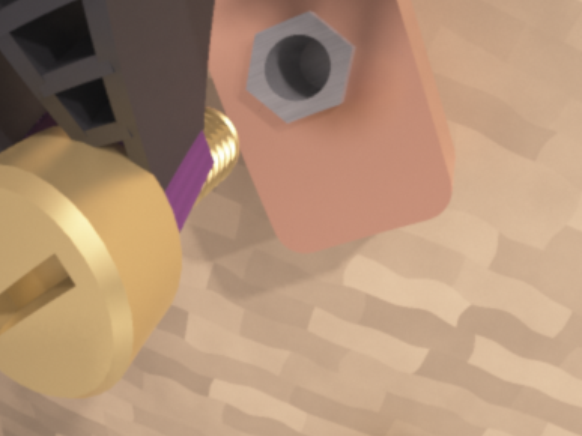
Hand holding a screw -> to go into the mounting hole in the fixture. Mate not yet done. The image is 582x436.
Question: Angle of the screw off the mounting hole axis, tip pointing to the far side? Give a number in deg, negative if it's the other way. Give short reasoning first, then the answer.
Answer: If it were straight, the screw would be seen about 30° from end-on
It's seen about 30° from end-on
Its back end leans 30 - 30 = 0°
=> 0

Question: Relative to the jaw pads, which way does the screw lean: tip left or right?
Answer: Left

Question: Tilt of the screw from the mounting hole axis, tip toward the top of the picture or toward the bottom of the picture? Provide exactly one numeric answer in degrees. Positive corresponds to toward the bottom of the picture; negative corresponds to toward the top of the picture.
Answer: -4

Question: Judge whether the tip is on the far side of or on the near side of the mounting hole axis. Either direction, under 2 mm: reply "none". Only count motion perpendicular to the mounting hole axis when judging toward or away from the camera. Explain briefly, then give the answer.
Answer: Tip at (203, 145), mounting hole at (297, 67)
Gap along the axis ≈ 37.0 mm
Pushed straight in, it lands at (259, 117)
Its miss has a component of 50.4 px to the far side
Scale that way ≈ 3.21 px/mm
Offset = 50.4 / 3.21 = 15.7 mm
=> Far side
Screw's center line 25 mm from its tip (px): (152, 181)
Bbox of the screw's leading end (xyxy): [171, 108, 238, 180]
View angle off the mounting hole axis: 18°
